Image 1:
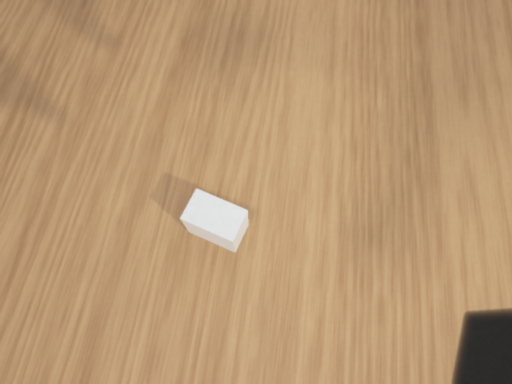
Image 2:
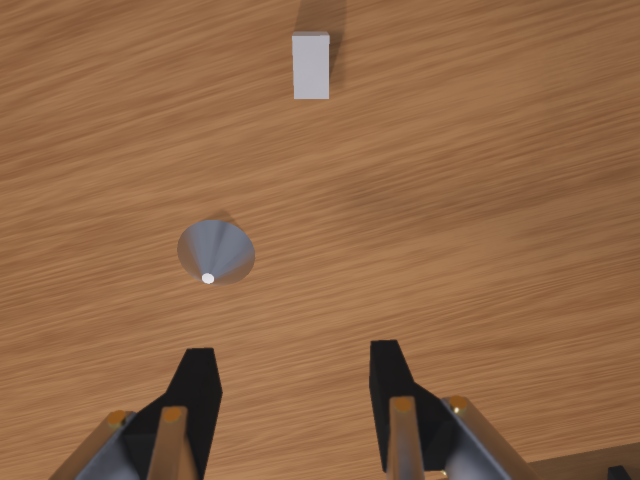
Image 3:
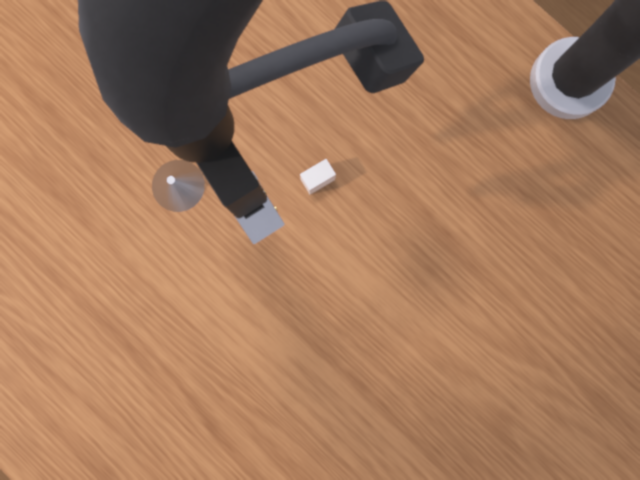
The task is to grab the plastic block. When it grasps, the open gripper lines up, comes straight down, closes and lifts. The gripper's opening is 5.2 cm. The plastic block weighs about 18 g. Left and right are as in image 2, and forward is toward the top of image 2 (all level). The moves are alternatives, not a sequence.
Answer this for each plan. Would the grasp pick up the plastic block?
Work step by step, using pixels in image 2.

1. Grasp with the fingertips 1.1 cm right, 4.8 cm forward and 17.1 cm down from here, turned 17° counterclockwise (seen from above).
Open fingertips: (278, 124) and (355, 96)
Their height above the table: 0.8 cm
Way in: clear.
The fingers overlap it by 2.2 cm from their tips.
They meet a corner or a slope.
That's too steep for friction to hold.
Answer: No.

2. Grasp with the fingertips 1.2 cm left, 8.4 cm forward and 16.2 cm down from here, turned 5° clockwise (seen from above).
Open fingertips: (230, 47) and (320, 51)
Their height above the table: 1.7 cm
Way in: a finger hits the plastic block at (320, 74).
Answer: No.

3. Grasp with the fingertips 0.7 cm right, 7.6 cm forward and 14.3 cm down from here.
Open fingertips: (261, 72) and (357, 68)
Their height above the table: 3.6 cm
Way in: clear.
Between the pads: nothing. They close 0.6 cm short of it.
Answer: No.

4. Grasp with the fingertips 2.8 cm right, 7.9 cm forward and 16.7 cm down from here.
Open fingertips: (300, 59) and (388, 56)
Their height above the table: 1.2 cm
Way in: a finger hits the plastic block at (293, 85).
Answer: No.
